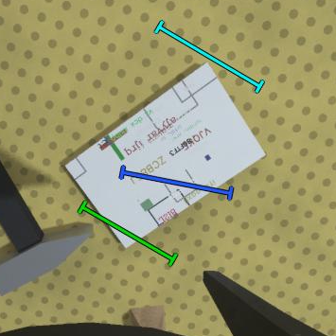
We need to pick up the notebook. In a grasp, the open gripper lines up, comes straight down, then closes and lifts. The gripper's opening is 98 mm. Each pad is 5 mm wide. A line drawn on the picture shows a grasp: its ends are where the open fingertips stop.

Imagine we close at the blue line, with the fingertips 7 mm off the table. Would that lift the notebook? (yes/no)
no
